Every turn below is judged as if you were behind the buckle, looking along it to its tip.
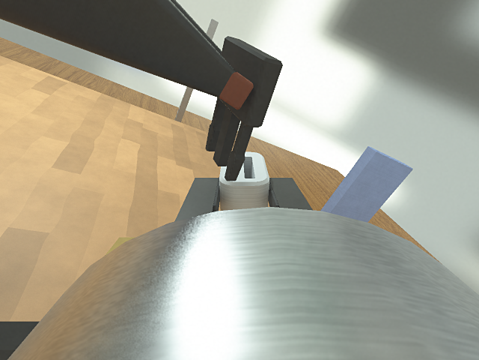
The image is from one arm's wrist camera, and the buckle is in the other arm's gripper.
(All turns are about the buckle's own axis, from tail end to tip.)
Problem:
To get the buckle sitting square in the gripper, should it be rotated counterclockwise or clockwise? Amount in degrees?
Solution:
27 degrees clockwise
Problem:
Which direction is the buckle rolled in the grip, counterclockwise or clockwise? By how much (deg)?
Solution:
27 degrees counterclockwise
